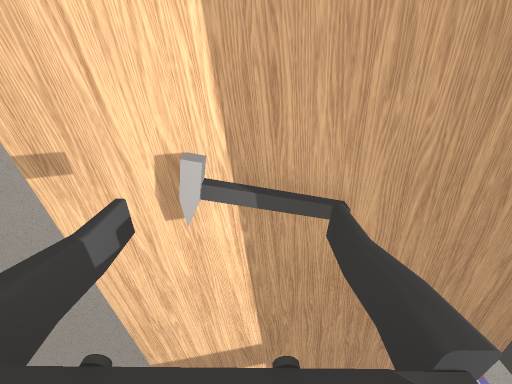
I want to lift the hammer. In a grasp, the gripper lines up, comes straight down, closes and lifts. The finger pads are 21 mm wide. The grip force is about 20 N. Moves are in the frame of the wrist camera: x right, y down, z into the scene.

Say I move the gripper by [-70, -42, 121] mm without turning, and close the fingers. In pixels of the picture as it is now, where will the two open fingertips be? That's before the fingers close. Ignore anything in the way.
[128, 162] and [223, 165]

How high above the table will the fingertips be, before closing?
11 mm

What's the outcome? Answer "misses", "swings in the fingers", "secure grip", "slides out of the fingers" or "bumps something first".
secure grip
